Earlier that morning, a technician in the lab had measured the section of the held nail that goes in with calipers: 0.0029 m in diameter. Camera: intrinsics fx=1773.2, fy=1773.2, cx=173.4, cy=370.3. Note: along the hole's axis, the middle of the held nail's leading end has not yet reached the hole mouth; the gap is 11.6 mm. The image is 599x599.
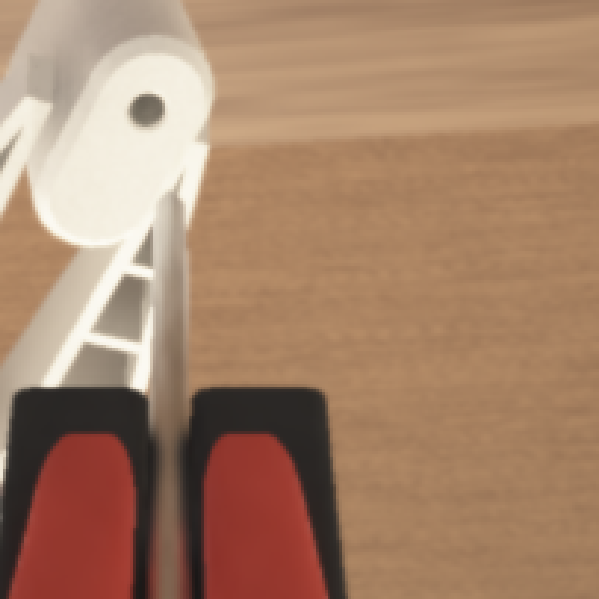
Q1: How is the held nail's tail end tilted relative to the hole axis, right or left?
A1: Left

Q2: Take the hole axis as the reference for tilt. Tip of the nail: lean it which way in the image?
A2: Left

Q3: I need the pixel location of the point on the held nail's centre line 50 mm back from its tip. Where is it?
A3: (169, 456)

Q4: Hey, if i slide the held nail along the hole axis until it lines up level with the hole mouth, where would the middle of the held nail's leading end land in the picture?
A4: (148, 131)

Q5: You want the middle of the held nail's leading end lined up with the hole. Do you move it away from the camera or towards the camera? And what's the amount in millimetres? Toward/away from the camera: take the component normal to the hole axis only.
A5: Towards, 2.1 mm

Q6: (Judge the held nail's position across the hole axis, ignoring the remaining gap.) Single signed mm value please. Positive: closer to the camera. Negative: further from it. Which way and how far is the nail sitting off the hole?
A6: -2.1

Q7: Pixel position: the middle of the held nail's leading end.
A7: (170, 191)

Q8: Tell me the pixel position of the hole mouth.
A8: (147, 111)

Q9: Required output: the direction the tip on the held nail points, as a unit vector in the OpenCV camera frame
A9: [0.00, -0.46, 0.89]

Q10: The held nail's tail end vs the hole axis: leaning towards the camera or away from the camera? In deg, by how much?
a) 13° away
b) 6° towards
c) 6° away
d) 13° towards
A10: d

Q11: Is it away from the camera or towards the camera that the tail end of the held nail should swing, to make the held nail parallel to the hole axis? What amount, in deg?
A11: Away, 13°

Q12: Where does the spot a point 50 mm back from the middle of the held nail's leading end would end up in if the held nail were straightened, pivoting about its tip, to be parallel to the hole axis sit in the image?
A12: (298, 545)
